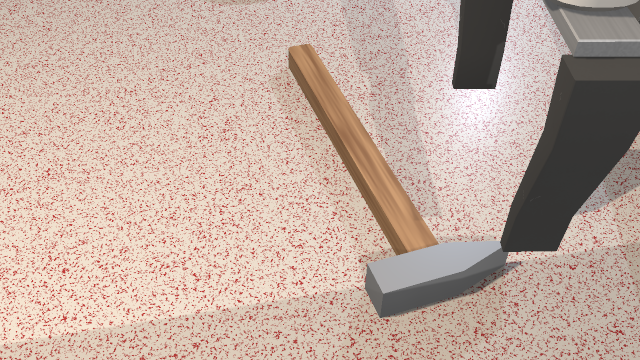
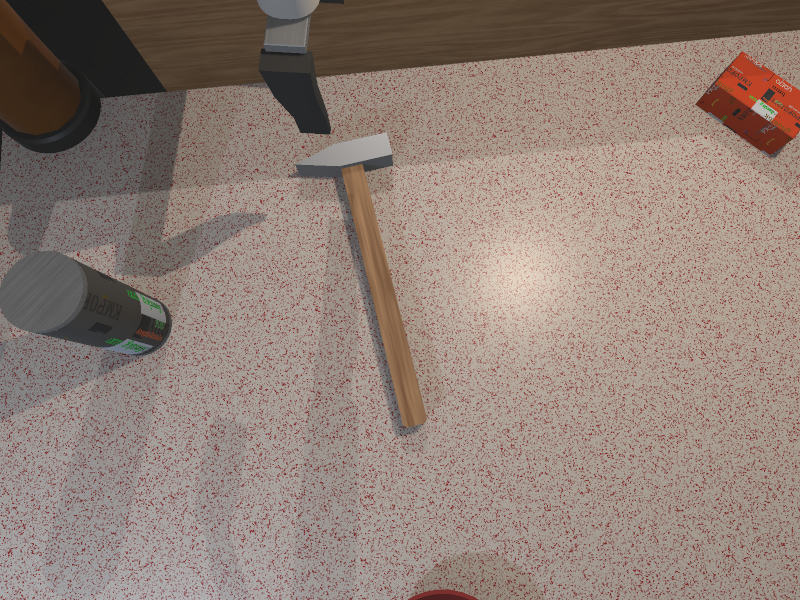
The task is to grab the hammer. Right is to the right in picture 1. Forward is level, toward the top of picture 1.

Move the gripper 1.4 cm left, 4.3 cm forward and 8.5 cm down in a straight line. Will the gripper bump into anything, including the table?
No.
